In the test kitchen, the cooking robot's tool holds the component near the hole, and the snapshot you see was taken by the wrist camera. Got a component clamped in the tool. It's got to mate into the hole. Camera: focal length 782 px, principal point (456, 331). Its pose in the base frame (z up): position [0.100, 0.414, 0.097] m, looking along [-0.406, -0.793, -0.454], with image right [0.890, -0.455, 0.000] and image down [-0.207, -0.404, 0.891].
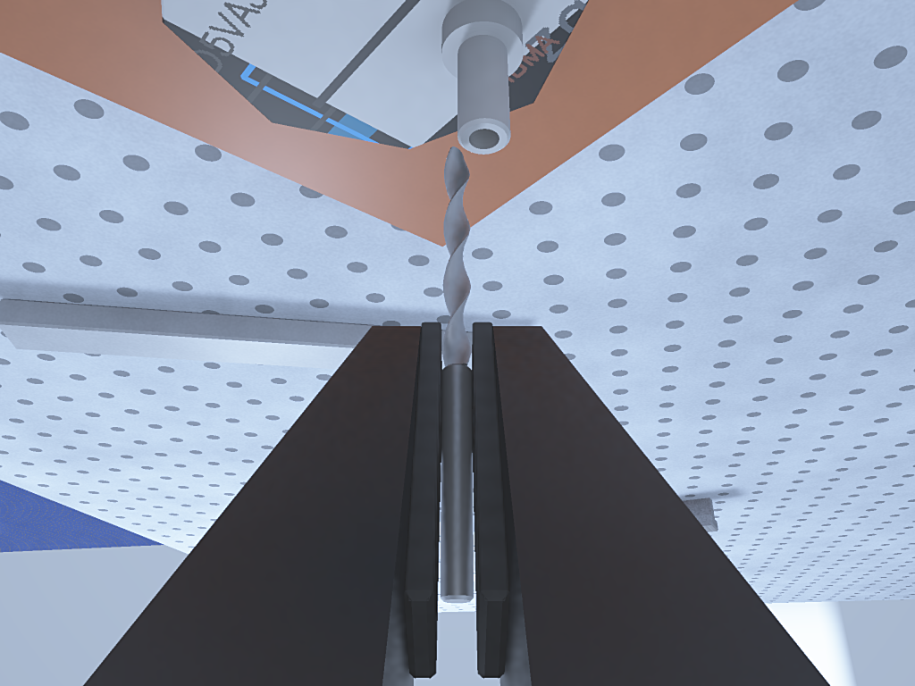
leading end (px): (456, 154)
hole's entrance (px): (484, 139)
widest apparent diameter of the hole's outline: 30 px
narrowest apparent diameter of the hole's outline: 20 px
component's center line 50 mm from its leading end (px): (456, 596)
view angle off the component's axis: 50.1°
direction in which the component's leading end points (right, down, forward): [0.00, -0.89, 0.46]
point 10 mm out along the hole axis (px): (485, 209)

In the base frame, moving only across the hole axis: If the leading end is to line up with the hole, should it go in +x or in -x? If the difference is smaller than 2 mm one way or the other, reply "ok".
+x

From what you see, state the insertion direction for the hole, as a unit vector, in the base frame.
[0.00, 0.00, -1.00]

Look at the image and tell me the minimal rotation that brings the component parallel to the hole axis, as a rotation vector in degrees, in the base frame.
[0, 0, 0]

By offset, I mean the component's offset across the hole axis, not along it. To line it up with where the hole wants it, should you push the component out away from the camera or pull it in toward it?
Pull in

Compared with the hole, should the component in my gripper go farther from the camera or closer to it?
It should go closer to the camera.

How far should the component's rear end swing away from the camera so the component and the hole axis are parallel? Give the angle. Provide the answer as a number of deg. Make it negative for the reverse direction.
0.2

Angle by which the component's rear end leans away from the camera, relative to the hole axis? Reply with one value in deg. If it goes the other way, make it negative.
-0.2
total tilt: 0.2°
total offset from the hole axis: 0.35 cm
